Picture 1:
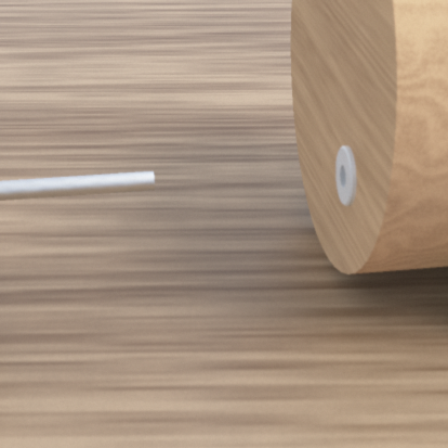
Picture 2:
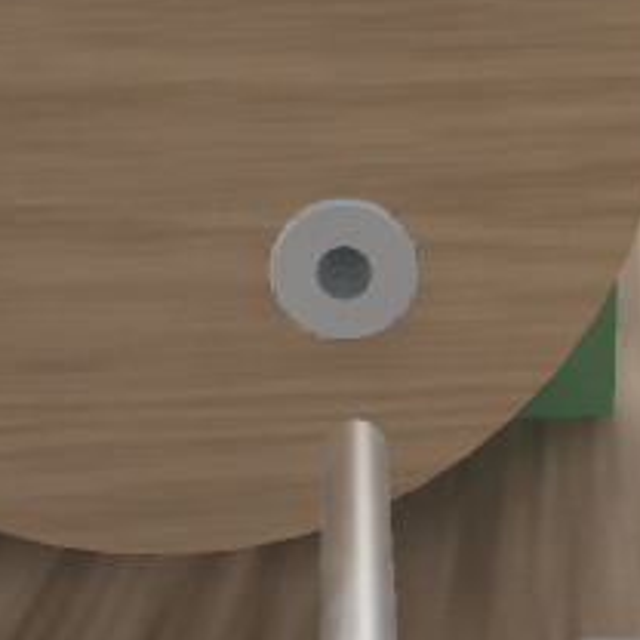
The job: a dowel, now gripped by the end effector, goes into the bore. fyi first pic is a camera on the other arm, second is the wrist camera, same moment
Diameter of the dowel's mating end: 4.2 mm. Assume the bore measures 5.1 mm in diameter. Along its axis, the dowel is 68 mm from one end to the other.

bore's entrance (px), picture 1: (342, 176)
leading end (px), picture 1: (153, 180)
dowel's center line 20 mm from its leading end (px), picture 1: (61, 186)
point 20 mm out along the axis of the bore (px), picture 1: (256, 182)
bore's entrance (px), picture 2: (344, 273)
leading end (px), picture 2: (355, 449)
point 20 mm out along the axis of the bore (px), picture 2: (343, 355)
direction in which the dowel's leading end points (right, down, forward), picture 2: [-0.02, -0.38, 0.92]
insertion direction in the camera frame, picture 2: [-0.02, -0.38, 0.92]
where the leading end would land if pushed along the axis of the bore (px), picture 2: (353, 246)
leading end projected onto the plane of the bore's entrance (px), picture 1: (344, 168)
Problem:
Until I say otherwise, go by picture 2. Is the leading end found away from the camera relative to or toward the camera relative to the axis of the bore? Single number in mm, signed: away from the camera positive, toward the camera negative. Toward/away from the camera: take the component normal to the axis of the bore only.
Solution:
-2.5
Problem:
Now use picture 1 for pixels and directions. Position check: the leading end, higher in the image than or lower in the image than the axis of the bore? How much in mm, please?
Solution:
1.8 mm higher
